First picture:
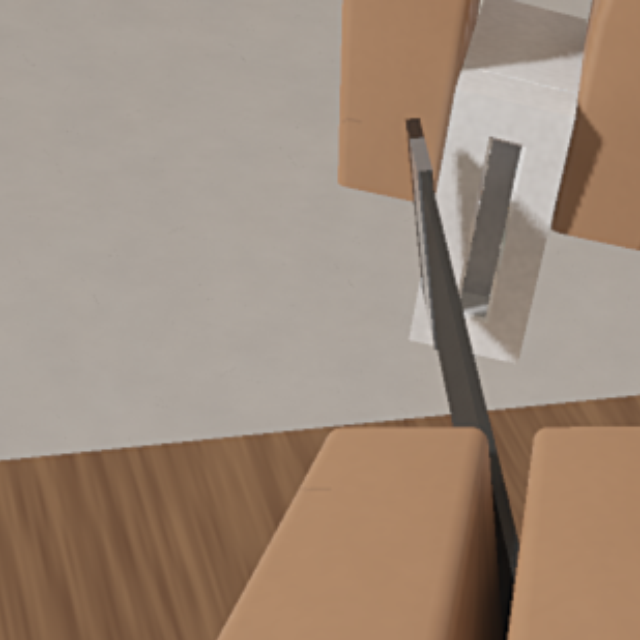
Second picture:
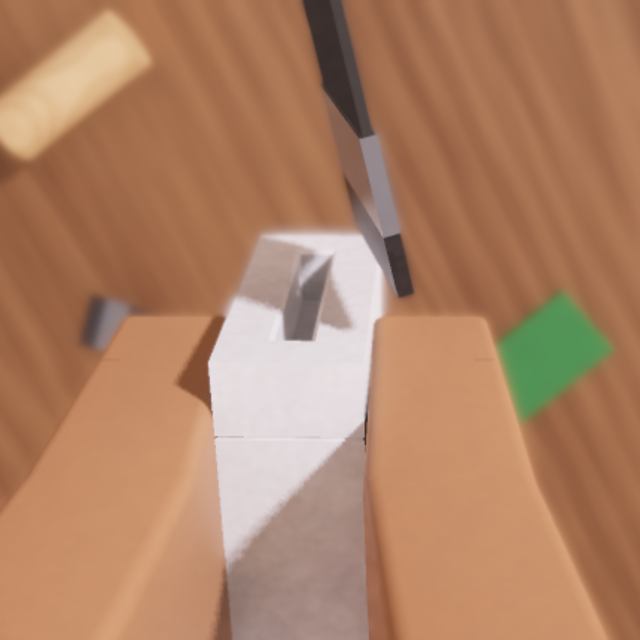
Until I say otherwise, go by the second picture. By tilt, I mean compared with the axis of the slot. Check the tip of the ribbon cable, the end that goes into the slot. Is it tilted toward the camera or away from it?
Away from it
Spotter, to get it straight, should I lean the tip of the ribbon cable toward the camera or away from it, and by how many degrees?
Toward the camera, 2°
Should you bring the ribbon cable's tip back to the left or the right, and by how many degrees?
The left, 12°
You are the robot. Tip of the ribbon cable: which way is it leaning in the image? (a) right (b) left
a
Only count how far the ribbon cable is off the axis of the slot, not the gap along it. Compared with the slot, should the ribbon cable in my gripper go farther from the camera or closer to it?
It should go farther from the camera.
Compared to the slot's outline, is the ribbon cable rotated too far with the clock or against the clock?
against
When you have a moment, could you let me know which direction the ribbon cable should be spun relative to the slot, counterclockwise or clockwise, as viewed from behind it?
Clockwise
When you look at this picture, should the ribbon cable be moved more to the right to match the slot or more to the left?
left
